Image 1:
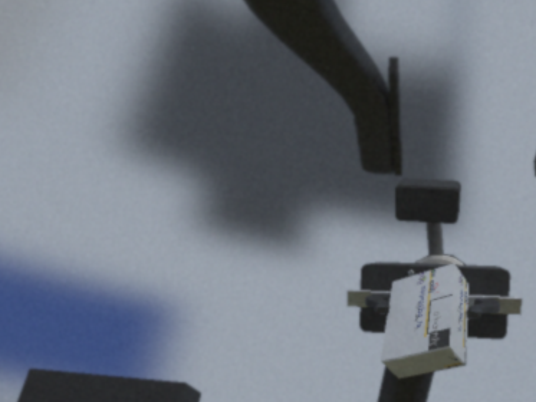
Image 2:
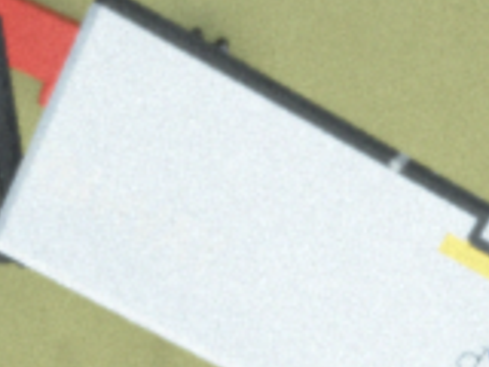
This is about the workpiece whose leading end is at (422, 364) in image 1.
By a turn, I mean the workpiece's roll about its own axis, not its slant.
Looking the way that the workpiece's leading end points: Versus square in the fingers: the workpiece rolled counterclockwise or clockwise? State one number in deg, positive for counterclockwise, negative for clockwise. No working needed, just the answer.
-27

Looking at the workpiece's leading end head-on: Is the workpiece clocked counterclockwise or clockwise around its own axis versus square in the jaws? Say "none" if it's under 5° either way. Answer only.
counterclockwise
